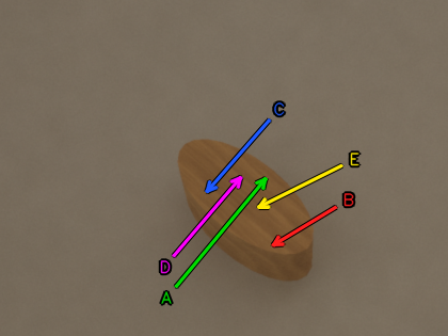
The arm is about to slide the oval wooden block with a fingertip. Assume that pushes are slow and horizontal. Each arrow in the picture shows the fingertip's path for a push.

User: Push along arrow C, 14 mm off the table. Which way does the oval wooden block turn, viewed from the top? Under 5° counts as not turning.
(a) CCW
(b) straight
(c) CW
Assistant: a
